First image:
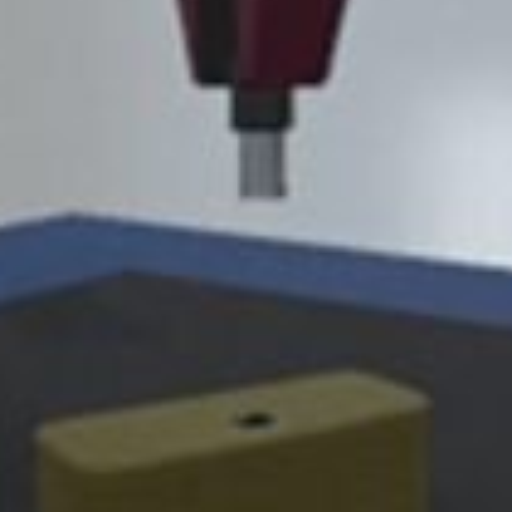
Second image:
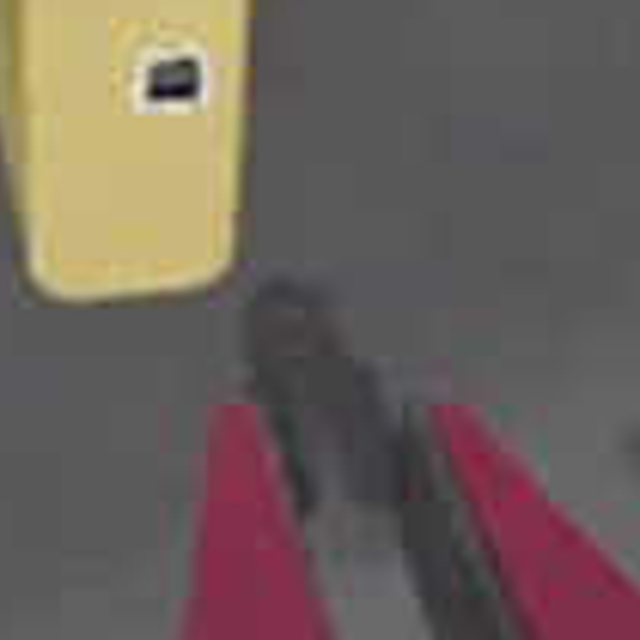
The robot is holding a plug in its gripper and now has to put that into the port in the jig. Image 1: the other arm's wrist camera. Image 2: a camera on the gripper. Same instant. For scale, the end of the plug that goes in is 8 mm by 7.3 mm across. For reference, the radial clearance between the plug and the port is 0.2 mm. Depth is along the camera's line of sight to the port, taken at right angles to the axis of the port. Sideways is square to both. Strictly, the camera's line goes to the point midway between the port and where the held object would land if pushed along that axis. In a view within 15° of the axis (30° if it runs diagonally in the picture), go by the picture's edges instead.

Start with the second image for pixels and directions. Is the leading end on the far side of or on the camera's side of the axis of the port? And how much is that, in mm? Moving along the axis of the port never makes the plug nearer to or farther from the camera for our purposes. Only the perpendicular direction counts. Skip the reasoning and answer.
camera's side, 1 mm
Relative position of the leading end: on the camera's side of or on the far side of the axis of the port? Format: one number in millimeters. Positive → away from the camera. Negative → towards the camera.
-1
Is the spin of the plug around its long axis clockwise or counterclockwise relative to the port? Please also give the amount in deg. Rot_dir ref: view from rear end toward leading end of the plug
Unclear from this view: probably between 37° clockwise and 7° clockwise. I'd look again from closer, or from another side.
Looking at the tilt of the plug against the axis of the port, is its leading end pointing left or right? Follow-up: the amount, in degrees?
right, 5°
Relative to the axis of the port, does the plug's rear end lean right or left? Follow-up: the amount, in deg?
left, 5°
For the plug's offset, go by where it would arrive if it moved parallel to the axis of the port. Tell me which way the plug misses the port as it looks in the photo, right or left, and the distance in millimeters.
Right, 2 millimeters
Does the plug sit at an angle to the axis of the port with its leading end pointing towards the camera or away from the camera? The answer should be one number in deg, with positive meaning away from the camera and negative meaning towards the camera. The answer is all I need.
6
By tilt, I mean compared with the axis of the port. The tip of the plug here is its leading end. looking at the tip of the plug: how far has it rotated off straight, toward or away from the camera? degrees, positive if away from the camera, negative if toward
+6°
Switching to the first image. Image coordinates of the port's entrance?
(254, 421)
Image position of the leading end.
(263, 199)
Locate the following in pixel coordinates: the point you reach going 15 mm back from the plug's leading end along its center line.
(261, 114)
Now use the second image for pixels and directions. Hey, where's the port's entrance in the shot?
(173, 79)
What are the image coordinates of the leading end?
(285, 304)
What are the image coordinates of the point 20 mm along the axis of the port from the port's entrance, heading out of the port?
(215, 182)
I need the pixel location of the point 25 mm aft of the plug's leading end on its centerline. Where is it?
(339, 498)
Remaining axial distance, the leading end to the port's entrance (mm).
41 mm
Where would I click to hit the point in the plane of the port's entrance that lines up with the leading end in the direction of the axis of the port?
(186, 71)
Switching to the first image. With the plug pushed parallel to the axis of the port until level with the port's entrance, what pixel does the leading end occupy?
(265, 422)
